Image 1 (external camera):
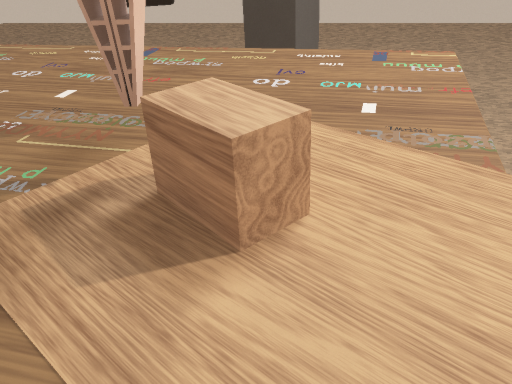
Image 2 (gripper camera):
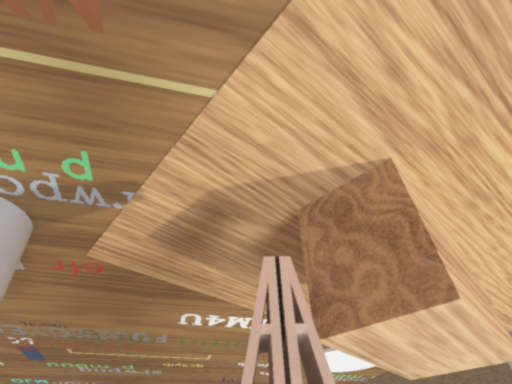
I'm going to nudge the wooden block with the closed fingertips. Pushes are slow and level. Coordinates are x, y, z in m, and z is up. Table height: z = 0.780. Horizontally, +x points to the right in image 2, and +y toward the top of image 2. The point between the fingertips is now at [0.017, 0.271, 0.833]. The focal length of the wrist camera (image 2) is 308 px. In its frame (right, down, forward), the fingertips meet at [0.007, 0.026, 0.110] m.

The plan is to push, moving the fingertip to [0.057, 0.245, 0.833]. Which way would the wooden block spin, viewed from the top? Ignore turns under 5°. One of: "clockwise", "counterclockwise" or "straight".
straight
